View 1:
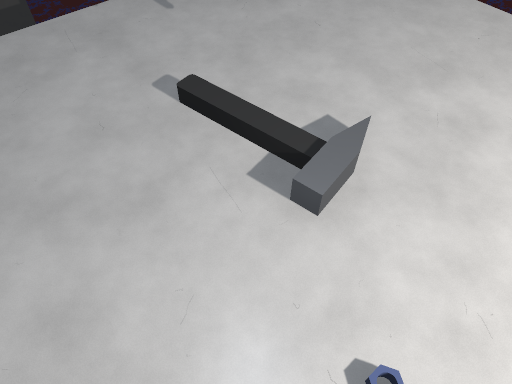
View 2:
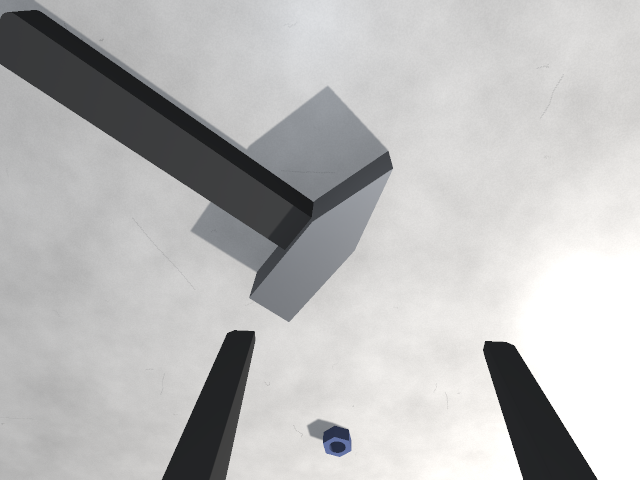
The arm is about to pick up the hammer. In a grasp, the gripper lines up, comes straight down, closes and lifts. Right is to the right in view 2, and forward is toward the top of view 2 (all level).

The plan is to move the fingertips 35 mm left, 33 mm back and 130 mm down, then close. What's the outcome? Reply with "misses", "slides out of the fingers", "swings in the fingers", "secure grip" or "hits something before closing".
hits something before closing

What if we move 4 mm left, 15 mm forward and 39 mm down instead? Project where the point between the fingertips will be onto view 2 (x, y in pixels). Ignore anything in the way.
[353, 224]

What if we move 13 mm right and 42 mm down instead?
[402, 260]

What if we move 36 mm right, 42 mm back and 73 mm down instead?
[438, 305]

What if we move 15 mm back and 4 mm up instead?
[366, 393]

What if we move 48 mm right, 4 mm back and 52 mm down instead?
[494, 257]

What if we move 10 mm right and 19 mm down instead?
[400, 299]

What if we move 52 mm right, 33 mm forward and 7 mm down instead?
[592, 218]

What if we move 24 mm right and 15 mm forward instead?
[468, 295]
